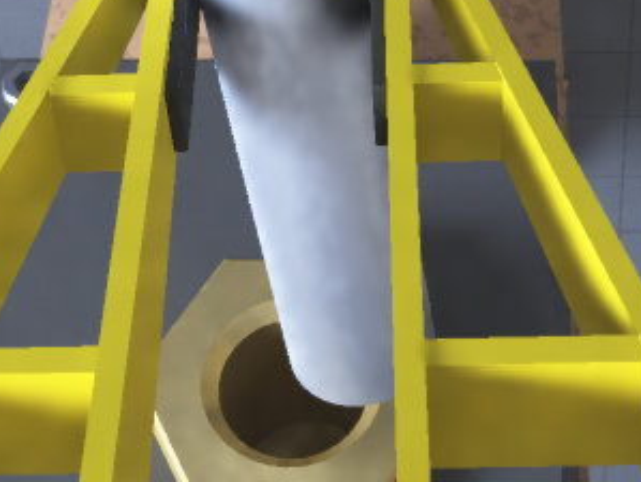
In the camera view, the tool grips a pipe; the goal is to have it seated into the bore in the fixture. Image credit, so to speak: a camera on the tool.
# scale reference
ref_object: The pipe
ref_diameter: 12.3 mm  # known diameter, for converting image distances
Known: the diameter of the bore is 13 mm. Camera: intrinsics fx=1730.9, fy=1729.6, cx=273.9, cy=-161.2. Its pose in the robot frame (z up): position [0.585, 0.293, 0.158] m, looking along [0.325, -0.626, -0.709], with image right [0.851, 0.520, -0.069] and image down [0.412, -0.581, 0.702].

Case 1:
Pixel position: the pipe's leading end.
(362, 344)

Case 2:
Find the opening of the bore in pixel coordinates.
(291, 379)

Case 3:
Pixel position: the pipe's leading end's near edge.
(369, 404)

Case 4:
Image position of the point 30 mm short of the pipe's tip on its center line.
(305, 80)

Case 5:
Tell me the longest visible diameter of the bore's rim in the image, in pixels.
151 px

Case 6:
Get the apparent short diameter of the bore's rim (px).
138 px

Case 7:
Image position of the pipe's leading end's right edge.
(434, 331)

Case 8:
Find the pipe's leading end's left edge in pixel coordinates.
(289, 357)

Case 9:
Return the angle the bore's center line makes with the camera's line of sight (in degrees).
29°

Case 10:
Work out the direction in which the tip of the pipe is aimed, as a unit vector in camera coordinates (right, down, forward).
[0.17, 0.81, 0.56]

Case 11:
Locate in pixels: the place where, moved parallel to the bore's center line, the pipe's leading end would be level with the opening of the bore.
(364, 375)

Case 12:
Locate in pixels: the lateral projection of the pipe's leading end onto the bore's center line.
(287, 348)

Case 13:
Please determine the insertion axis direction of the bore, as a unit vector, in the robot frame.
[0.59, -0.81, 0.00]

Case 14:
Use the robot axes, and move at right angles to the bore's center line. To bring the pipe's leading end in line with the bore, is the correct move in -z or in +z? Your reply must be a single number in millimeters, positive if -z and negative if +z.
-0.5

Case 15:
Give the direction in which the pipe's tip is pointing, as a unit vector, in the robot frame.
[0.66, -0.73, 0.17]

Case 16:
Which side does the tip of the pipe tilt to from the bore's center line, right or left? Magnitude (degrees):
right, 4°

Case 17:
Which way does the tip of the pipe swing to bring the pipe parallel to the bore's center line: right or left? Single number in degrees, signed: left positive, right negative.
4

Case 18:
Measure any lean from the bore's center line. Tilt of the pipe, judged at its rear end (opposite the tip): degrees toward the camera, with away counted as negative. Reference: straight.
-10°

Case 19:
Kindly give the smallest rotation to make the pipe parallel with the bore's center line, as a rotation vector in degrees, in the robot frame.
[8, 6, -6]
